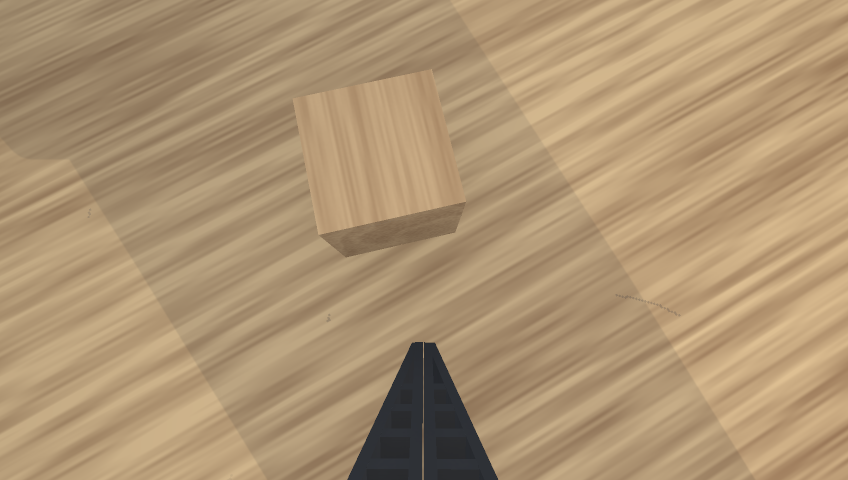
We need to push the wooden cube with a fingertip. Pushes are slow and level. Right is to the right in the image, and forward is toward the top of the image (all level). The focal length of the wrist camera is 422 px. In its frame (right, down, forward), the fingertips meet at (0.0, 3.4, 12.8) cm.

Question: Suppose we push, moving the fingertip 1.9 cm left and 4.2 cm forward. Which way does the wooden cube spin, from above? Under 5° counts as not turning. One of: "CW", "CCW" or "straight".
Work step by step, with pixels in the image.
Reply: The push goes from (423, 352) to (364, 218).
In the image, it goes mostly up.
The center of mass is at (384, 173). Projected to the push's height, it's at (387, 187).
The push's line passes left of the center of mass.
Pushing up, left of the center of mass, turns it clockwise.
Answer: CW
